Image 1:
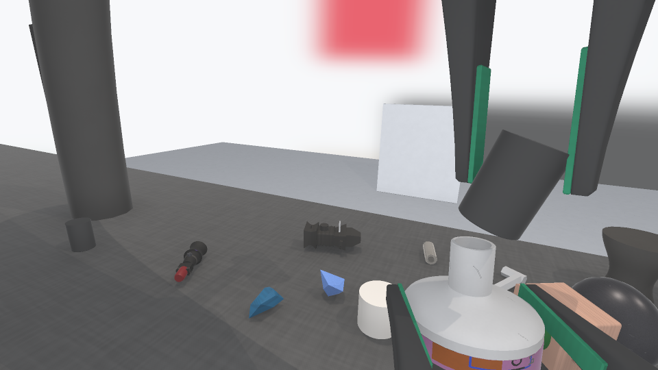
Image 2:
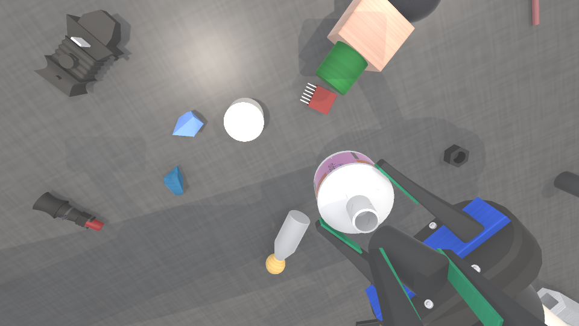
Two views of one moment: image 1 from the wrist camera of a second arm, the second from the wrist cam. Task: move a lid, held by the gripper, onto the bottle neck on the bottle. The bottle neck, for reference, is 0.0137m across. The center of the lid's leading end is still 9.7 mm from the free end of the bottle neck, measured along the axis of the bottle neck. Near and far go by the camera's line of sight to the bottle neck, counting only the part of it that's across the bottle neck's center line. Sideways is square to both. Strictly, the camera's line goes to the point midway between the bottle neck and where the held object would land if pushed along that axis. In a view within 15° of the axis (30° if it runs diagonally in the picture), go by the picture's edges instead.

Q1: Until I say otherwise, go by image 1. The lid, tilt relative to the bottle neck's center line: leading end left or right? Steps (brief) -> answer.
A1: Leading end at [487, 222]
20 mm back along its center line: [524, 162]
If it were straight, that would be at [493, 156]
The difference has a component of 31.3 px right
At about 4.06 px/mm, that's 31.3 / 4.06 = 7.7 mm
Its rear end leans asin(7.7 / 20) = 23° that way, so its leading end points left
=> left
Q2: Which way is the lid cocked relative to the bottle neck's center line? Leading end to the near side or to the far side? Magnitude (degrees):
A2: 3 degrees to the far side
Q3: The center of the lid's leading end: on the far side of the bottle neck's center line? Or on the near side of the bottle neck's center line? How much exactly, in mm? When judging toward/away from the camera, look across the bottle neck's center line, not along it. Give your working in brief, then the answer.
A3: Image 1: leading end at [487, 222], bottle neck at [472, 242]
Image 2: leading end at [384, 243], bottle neck at [366, 221]
Let g be the gap along the axis, d the offset away from image 1's camera, and s the offset to the right in image 1
s ≈ 3.7 mm
In image 1 it looks 6.7 mm out along the axis: 0.95 g + 0.31 d - 0.01 s = 6.7
In image 2 it looks 12.2 mm out along the axis: 0.55 g - 0.83 d + 0.1 s = 12.2
Solving: g = 9.7 mm, d = -7.9 mm
=> 7.9 mm to the near side
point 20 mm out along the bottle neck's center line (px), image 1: [477, 184]
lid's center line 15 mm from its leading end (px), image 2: [409, 260]
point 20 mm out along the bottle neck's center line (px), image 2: [378, 246]
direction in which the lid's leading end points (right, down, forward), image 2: [-0.36, -0.19, 0.91]
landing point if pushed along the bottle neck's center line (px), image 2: [377, 232]
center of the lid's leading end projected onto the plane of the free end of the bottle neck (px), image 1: [484, 252]
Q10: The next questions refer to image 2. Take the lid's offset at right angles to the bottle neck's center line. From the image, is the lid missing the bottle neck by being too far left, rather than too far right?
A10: No
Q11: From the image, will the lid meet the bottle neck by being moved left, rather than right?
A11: Yes
